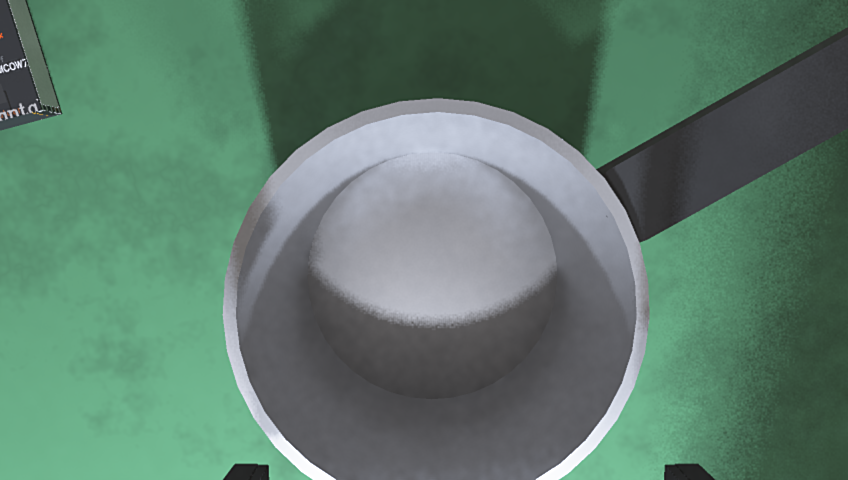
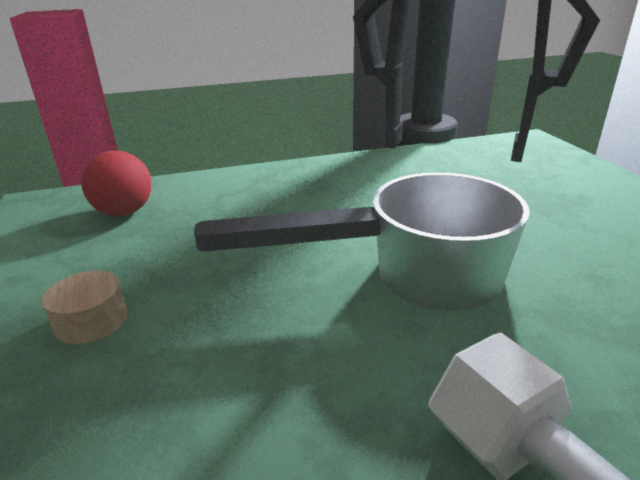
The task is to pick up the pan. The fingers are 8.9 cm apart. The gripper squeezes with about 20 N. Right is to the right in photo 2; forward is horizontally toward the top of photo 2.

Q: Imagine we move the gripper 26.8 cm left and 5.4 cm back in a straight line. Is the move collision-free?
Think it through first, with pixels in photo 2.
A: Path of the gripper's tip: (452, 150) to (95, 185)
Height above the table: 9.3 cm to 9.3 cm
Nothing is in the way.
Answer: Yes.
